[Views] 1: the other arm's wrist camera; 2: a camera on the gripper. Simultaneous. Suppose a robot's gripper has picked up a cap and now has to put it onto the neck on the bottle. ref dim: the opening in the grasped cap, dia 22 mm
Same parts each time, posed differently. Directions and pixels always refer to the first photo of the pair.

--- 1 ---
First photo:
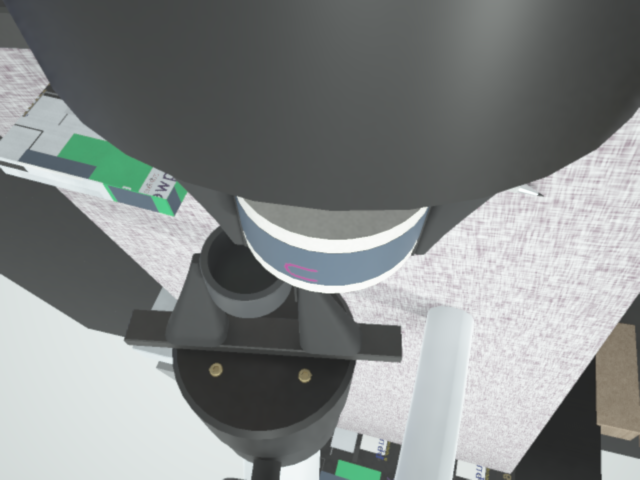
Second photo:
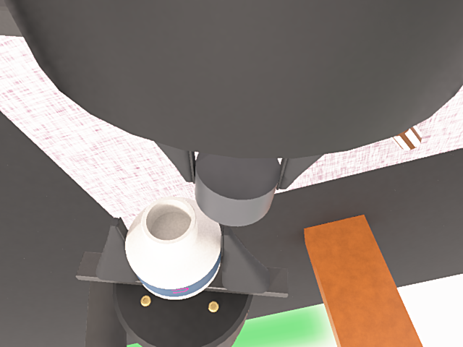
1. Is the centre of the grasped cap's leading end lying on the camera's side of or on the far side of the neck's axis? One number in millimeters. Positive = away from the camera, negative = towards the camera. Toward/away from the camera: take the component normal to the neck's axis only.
+9.4
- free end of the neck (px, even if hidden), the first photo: x=328, y=254

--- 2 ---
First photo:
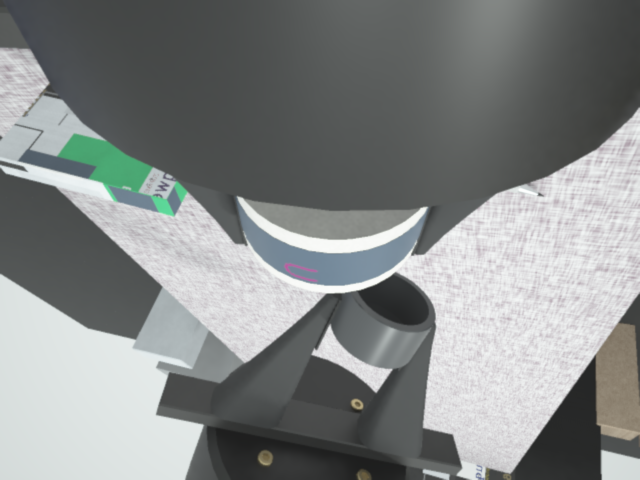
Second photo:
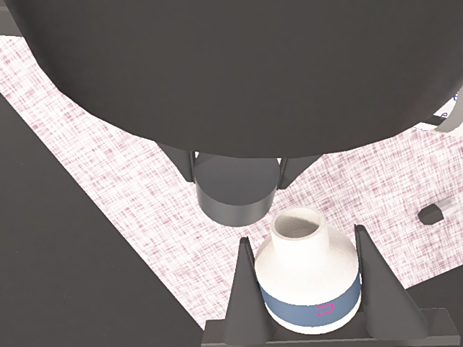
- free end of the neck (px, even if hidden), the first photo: x=328, y=254
